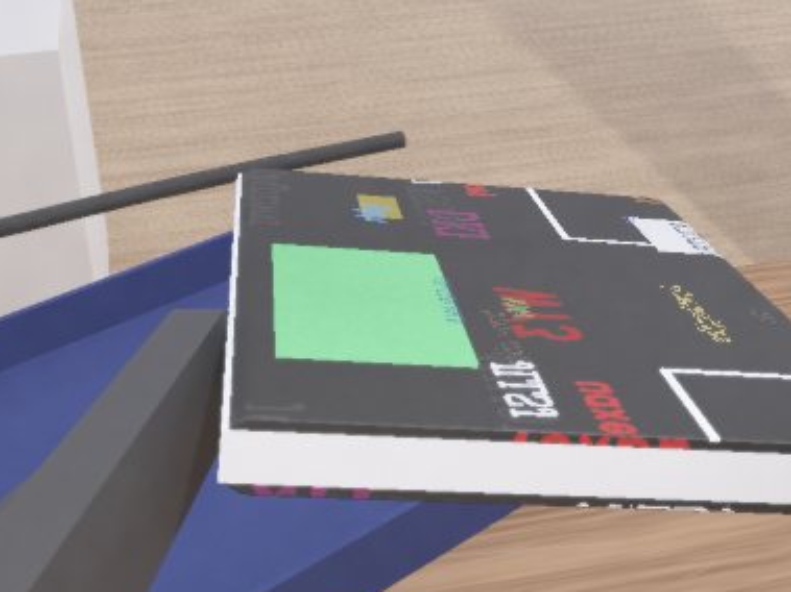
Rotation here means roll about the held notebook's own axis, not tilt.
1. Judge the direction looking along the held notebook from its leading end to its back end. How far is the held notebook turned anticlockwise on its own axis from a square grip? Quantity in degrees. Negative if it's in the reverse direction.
7

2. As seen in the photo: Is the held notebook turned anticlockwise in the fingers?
No

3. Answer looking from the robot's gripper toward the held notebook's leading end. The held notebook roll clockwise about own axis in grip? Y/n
Yes
